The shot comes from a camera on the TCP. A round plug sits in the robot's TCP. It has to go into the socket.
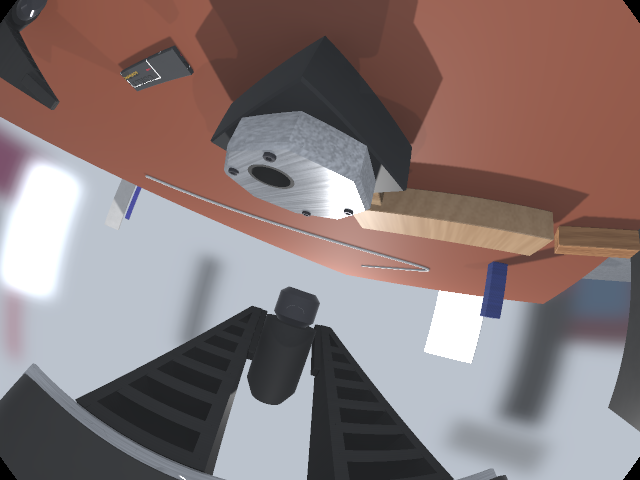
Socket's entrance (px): (270, 177)
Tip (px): (302, 291)
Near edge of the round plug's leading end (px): (304, 291)
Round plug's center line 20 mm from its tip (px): (287, 336)
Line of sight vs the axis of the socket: 67.8°
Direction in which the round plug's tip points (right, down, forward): [0.31, -0.92, 0.23]
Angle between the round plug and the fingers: 59.4°
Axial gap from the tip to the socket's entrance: 40.5 mm
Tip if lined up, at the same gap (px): (238, 271)
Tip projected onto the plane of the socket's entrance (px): (328, 201)
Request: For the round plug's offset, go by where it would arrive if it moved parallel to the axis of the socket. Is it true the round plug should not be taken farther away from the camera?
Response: Yes
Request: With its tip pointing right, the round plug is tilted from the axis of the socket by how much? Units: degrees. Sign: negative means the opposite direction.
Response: 3.0
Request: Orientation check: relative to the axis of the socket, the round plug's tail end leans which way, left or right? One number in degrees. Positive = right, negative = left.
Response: -3.0
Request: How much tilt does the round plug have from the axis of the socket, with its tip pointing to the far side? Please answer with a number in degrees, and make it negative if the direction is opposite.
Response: 1.6
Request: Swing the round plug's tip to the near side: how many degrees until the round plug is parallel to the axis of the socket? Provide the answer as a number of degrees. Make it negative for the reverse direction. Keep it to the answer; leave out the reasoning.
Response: 1.6
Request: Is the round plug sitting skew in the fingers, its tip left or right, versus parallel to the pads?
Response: Right
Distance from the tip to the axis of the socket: 27.4 mm
